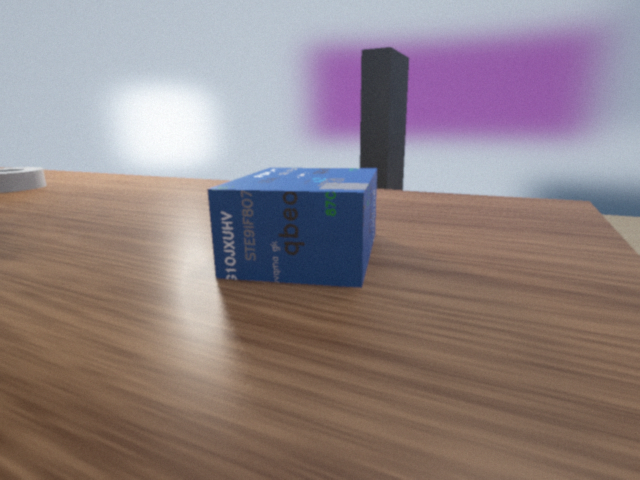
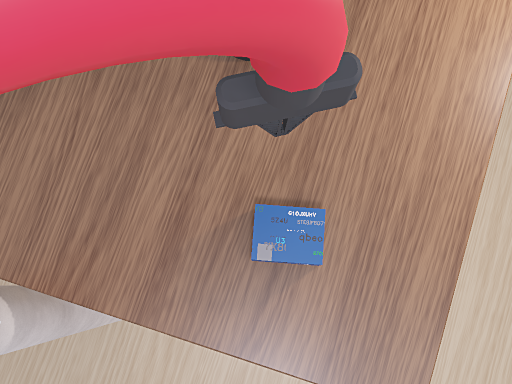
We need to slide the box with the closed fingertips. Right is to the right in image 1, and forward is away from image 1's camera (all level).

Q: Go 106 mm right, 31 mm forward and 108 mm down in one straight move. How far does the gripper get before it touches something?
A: About 136 mm
